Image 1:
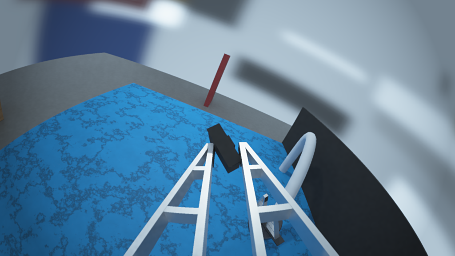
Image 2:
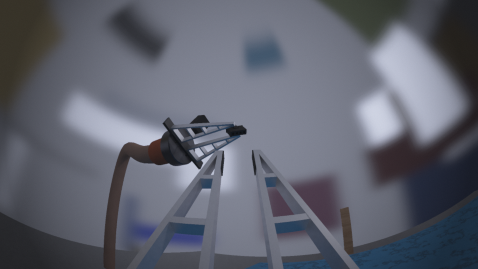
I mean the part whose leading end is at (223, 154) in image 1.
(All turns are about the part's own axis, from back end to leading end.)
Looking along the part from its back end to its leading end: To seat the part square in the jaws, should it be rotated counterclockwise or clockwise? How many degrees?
28° clockwise

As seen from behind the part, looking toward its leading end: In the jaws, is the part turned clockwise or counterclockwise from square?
counterclockwise

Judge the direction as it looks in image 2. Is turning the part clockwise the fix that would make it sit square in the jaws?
no

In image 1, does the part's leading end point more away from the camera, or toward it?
away

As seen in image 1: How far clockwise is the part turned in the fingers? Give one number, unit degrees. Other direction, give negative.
-28
